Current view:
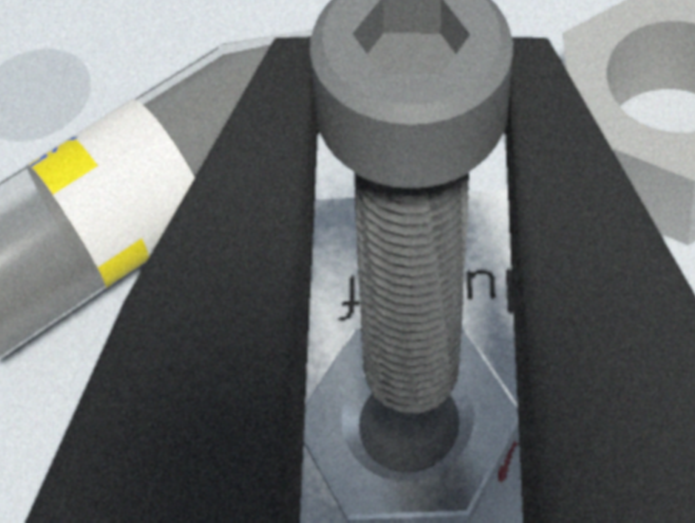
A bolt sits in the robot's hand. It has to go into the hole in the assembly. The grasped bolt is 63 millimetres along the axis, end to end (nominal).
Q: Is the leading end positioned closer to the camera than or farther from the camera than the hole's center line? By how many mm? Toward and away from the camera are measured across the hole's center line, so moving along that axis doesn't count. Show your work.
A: Leading end at (411, 369), hole at (407, 416)
Gap along the axis ≈ 16.2 mm
Pushed straight in, it lands at (421, 428)
Its miss has a component of 14.7 px closer to the camera
Scale that way ≈ 7.3 px/mm
Offset = 14.7 / 7.3 = 2.0 mm
Answer: closer, 2.0 mm

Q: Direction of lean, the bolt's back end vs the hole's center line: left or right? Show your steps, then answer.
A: Leading end at (411, 369)
50 mm back along its center line: (411, 119)
If it were straight, that would be at (368, 125)
The difference has a component of 43.1 px right
At about 10.29 px/mm, that's 43.1 / 10.29 = 4.2 mm
Its back end leans asin(4.2 / 50) = 5° that way, so its leading end points left
Answer: right
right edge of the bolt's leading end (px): (457, 362)
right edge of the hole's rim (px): (457, 406)
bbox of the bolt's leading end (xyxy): [364, 327, 458, 413]
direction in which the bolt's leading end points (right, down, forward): [0.00, 0.70, 0.71]
